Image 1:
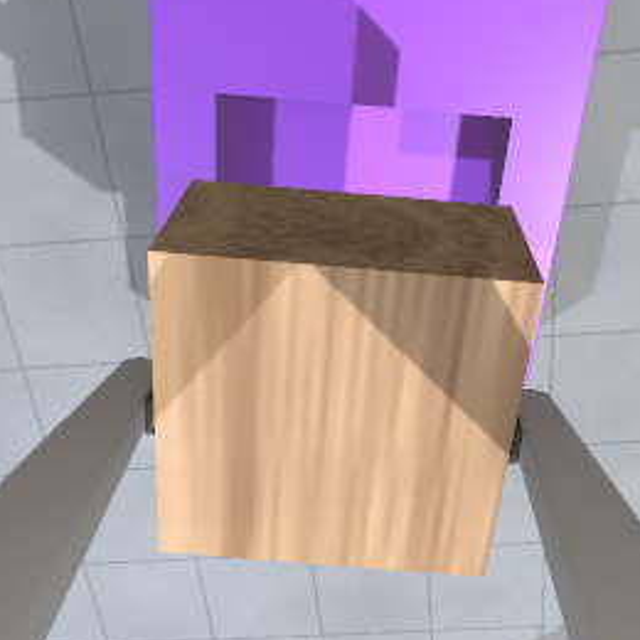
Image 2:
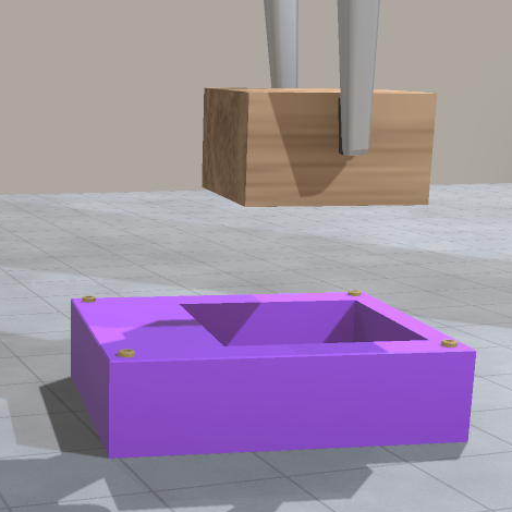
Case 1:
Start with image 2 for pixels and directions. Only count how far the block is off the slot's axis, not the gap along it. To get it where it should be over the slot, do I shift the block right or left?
left
